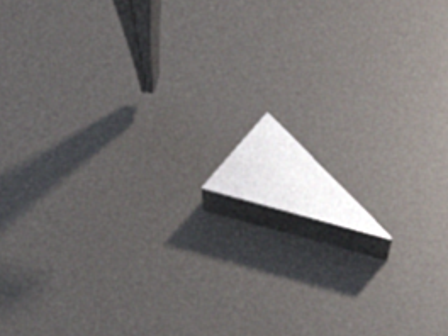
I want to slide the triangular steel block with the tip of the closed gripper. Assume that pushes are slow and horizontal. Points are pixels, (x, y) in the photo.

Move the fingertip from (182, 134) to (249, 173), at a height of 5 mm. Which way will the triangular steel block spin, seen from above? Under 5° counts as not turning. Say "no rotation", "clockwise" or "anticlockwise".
no rotation
